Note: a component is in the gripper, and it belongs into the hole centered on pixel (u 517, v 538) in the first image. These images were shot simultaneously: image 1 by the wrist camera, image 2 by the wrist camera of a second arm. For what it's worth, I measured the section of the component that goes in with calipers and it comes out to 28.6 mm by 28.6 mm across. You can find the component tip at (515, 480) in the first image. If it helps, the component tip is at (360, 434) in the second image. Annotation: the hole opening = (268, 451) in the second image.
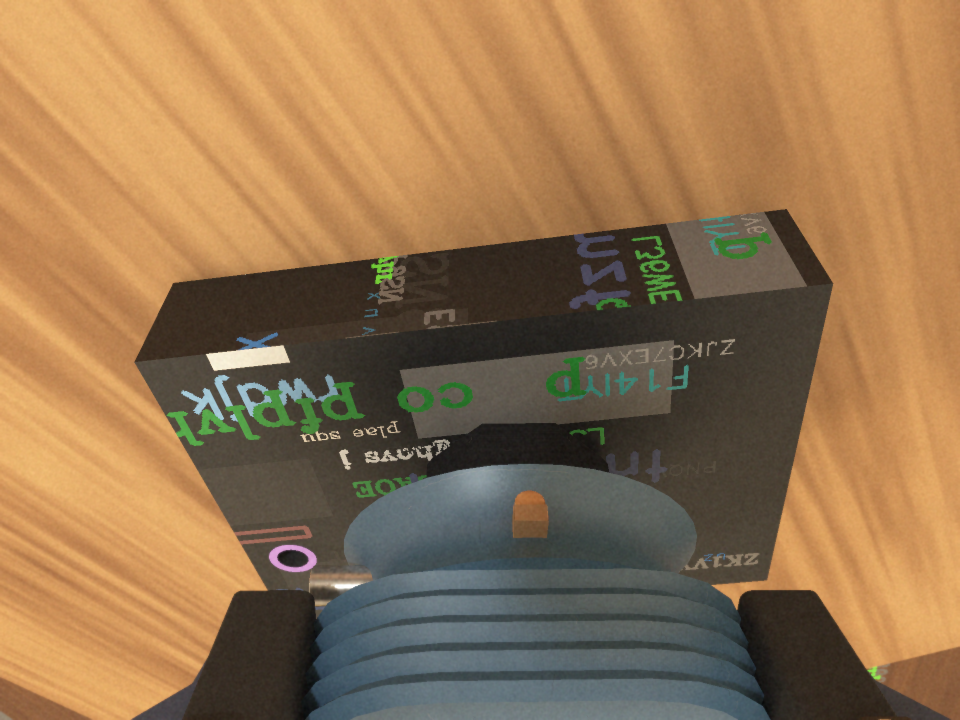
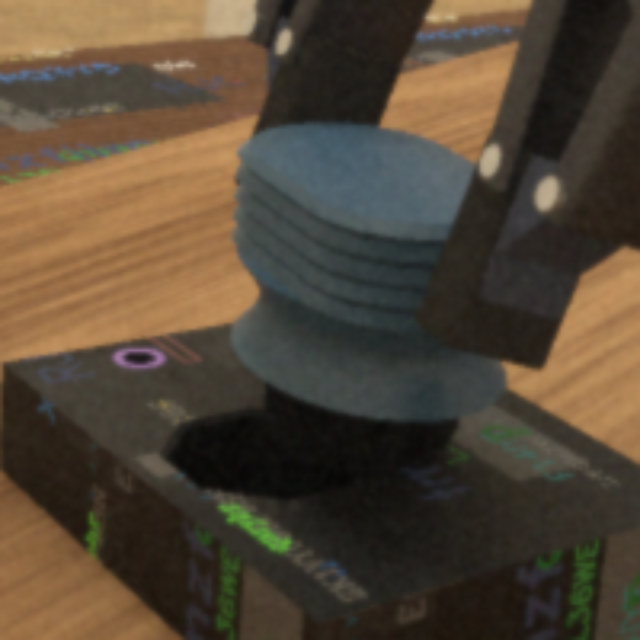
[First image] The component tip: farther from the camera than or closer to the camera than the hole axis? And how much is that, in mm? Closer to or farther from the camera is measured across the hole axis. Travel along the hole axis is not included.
Closer, 16.3 mm
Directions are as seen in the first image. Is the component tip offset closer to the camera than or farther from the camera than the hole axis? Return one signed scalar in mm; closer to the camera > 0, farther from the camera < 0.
16.3
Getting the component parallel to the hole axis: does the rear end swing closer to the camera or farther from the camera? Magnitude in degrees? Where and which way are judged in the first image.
0°
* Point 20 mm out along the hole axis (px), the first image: (524, 643)
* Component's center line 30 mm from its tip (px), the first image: (527, 654)
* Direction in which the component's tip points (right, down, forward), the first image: [-0.02, -0.66, 0.75]
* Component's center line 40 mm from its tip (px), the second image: (381, 191)
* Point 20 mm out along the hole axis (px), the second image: (276, 328)
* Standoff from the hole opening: 0.2 mm
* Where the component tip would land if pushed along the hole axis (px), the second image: (360, 434)
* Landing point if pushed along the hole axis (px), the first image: (515, 479)
